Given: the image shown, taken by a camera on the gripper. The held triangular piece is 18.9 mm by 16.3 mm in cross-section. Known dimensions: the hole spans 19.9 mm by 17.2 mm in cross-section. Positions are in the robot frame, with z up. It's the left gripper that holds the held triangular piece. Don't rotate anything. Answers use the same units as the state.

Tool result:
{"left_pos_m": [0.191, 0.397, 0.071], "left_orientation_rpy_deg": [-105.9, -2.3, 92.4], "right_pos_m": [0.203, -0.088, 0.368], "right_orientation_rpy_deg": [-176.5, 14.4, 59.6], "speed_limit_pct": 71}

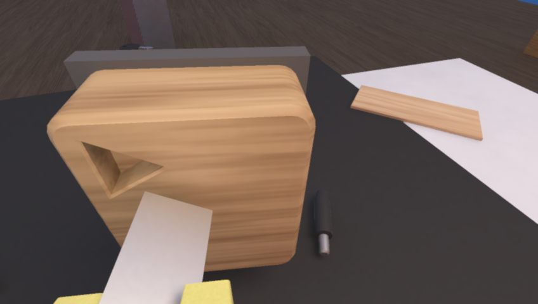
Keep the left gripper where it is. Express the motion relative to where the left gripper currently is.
[0.000, 0.000, 0.000]
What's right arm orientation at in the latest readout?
[-176.5, 14.4, 59.6]
